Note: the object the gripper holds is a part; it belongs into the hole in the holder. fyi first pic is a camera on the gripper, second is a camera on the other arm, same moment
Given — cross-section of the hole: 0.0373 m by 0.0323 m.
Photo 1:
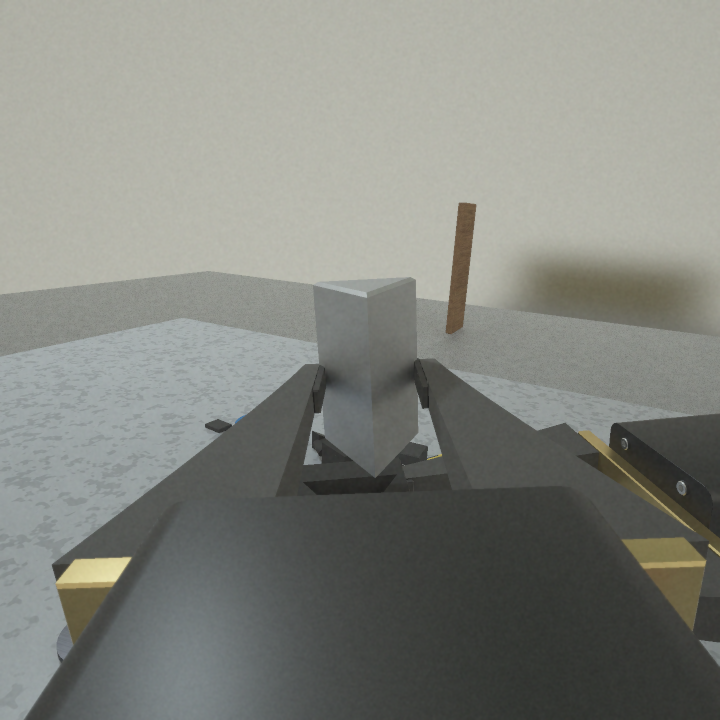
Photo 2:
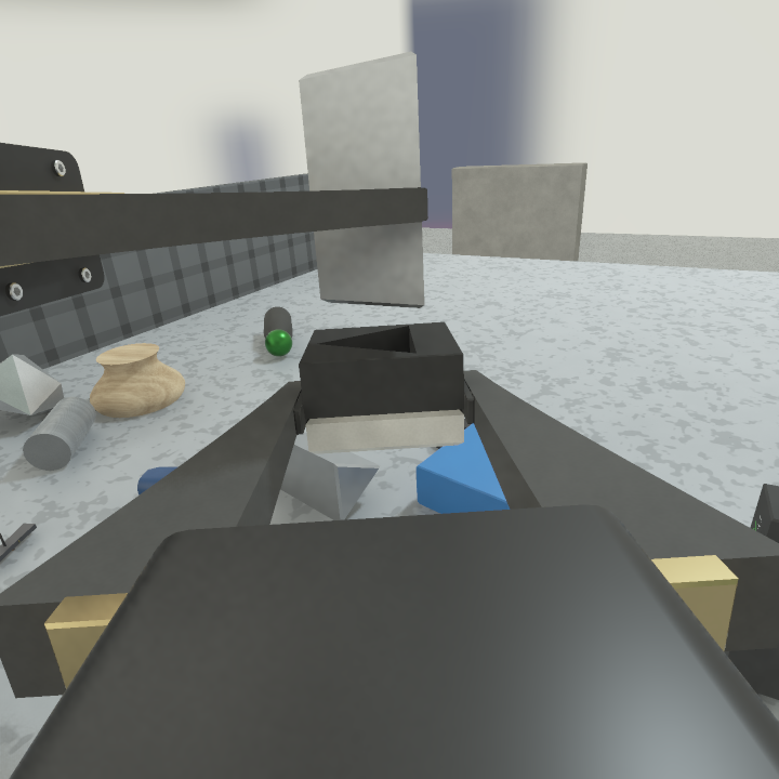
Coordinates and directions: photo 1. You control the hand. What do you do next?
Turn the part 3.2° counterclockwise, as seen from its back end. Shift the part 8.7 mm left and 3.8 mm to the near side. Then guide it straight in.
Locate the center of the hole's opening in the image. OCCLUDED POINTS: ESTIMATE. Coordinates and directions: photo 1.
(351, 493)
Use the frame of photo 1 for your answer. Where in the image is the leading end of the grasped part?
(372, 450)
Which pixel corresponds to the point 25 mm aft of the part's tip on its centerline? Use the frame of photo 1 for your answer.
(369, 387)
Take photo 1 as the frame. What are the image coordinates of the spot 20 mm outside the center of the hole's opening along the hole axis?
(348, 444)
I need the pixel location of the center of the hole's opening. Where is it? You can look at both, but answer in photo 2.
(380, 340)
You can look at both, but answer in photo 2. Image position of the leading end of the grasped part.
(388, 299)
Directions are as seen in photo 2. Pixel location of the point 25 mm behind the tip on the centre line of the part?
(383, 214)
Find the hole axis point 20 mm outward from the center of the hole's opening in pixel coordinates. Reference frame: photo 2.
(376, 279)
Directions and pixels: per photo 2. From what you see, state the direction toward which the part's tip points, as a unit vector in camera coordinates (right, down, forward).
[0.06, 0.94, 0.34]
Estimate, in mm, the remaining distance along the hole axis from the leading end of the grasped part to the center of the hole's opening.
15.0 mm
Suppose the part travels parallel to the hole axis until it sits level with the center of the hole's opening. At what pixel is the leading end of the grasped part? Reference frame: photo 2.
(391, 346)
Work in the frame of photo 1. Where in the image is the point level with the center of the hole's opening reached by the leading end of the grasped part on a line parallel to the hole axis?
(374, 486)
